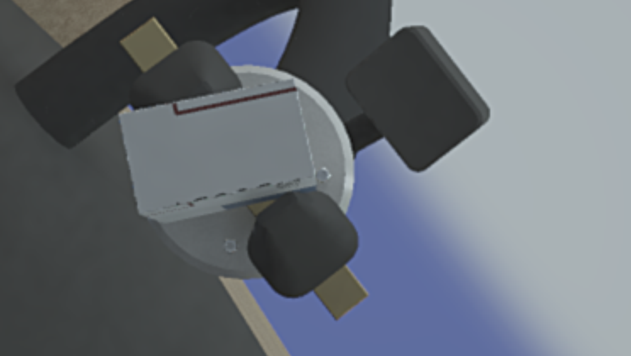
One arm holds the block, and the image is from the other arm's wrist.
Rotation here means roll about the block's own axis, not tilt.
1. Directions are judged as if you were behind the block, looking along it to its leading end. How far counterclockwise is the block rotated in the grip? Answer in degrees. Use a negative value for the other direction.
25
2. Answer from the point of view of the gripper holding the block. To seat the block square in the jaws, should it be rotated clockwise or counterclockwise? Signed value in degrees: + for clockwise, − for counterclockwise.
25
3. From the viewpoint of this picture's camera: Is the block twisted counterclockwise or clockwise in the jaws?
clockwise
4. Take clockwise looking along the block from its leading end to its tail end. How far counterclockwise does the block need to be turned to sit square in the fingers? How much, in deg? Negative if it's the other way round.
25
